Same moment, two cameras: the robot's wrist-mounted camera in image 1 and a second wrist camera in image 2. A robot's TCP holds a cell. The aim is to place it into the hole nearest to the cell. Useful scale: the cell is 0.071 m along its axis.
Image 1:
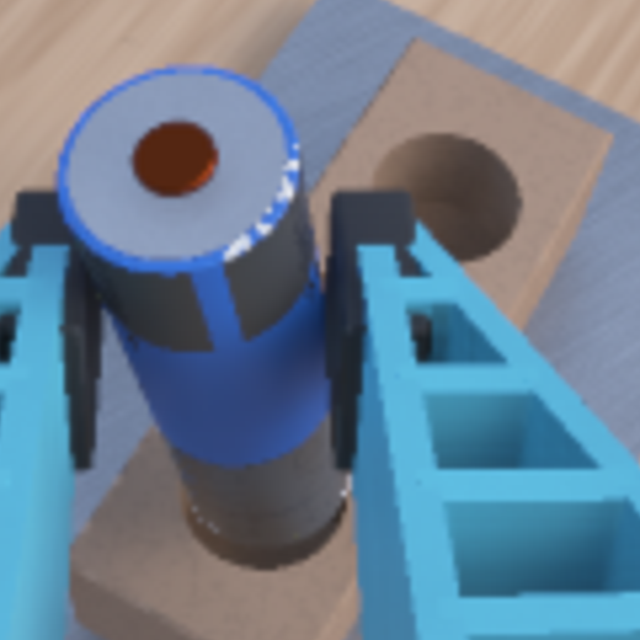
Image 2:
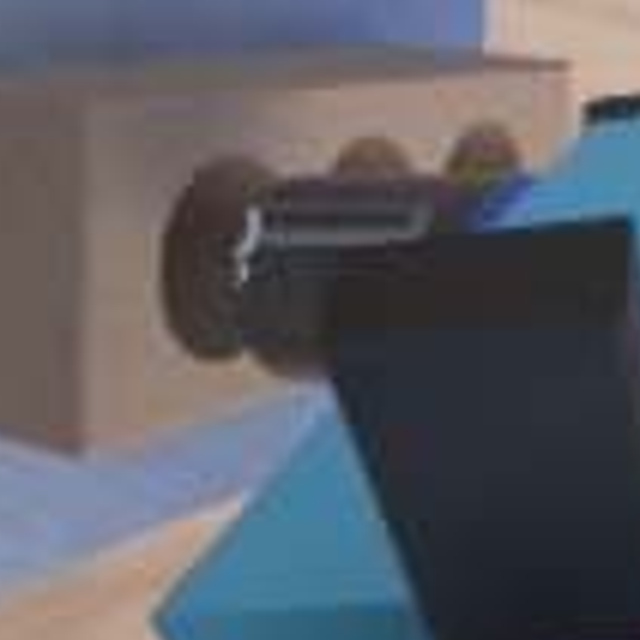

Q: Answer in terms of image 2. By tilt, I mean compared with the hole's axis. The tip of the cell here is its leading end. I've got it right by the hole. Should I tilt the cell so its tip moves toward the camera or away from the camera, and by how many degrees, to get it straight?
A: Tip toward the camera, 6°
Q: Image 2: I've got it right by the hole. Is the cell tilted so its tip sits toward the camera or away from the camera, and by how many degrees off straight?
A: Tip away from the camera, 6°
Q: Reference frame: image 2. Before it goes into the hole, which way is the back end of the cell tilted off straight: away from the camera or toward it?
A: The back end is tilted 6° toward the camera.
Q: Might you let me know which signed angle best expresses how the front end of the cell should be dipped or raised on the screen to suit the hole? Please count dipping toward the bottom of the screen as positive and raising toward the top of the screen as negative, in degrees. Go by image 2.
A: -6°
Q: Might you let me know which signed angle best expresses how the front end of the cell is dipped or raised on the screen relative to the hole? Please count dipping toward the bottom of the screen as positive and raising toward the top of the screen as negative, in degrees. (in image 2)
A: +6°
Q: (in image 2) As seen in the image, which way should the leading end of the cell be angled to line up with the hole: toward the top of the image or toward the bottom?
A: top
